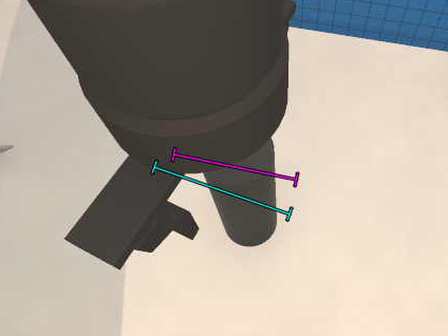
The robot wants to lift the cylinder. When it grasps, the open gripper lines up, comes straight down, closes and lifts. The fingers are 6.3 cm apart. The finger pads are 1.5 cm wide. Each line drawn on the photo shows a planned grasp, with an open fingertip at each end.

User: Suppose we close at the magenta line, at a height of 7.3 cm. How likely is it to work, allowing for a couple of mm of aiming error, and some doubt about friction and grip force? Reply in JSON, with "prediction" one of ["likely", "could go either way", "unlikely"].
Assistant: {"prediction": "likely"}
